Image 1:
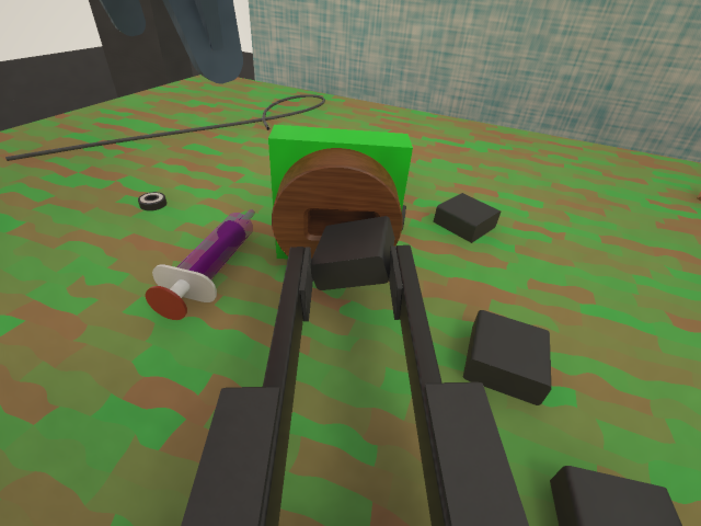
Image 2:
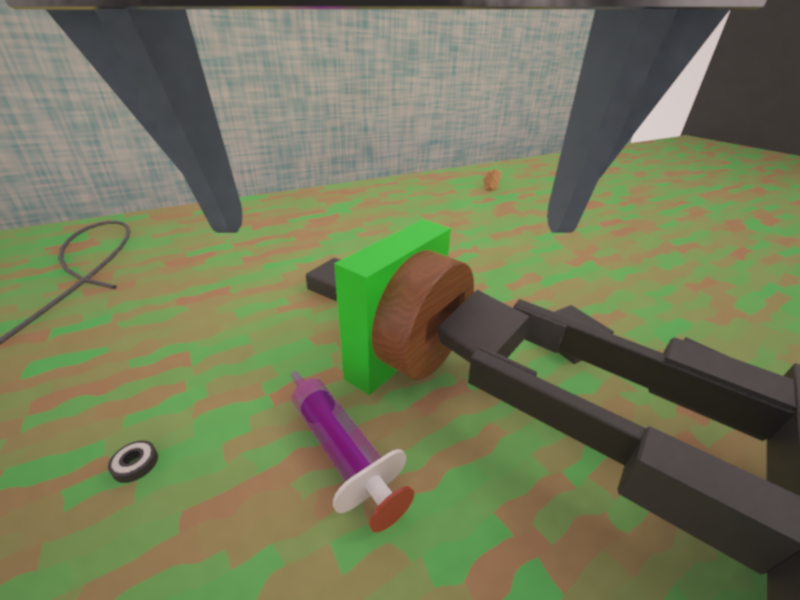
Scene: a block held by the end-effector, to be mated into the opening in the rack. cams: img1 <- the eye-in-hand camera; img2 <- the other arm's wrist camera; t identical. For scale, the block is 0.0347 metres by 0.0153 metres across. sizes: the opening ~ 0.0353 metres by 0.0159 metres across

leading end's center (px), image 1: [359, 233]
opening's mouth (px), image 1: [341, 226]
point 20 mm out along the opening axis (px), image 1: [341, 249]
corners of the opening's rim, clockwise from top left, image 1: [307, 211], [377, 215], [373, 240], [307, 237]
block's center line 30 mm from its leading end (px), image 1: [349, 269]
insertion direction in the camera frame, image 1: [-0.02, -0.62, 0.79]
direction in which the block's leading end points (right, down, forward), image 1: [0.16, -0.59, 0.79]
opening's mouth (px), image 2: [445, 319]
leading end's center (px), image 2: [459, 316]
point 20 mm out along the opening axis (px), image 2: [478, 334]
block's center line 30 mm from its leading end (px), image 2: [504, 343]
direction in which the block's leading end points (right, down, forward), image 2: [-0.68, -0.42, 0.60]
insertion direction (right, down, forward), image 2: [-0.80, -0.35, 0.48]
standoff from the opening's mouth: 3.5 mm
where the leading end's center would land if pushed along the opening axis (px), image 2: [454, 314]
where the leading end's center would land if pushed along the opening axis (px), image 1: [359, 229]

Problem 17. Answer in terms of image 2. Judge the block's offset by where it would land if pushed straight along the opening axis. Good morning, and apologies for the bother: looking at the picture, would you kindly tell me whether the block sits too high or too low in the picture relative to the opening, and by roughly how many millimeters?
Too high, by 4.8 mm

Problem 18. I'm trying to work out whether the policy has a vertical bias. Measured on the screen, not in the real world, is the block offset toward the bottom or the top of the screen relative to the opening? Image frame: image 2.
Top

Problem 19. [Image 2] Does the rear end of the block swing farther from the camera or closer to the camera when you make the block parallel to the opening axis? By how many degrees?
farther, 8°

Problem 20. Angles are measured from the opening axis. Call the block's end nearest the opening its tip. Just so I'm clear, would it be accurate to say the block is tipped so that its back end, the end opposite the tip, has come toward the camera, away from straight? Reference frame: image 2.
Yes

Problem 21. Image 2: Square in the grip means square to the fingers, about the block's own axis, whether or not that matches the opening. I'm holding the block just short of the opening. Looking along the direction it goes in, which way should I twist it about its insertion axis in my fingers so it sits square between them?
Clockwise

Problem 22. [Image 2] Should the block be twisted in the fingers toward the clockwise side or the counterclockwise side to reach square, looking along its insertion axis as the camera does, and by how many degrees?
the clockwise side, 16 degrees

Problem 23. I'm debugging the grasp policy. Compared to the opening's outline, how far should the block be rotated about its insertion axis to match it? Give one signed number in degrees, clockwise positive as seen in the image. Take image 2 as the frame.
21°

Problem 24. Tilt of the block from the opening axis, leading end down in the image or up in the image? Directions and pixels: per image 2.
up

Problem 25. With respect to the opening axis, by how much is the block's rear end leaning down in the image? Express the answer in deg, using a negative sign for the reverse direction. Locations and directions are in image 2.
7

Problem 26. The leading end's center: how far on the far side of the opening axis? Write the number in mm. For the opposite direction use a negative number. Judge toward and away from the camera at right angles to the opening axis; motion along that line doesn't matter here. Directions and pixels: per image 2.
8.2

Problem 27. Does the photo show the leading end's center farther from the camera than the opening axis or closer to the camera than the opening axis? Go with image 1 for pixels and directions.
farther

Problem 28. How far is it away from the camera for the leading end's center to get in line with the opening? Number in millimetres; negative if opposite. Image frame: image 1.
-2.2
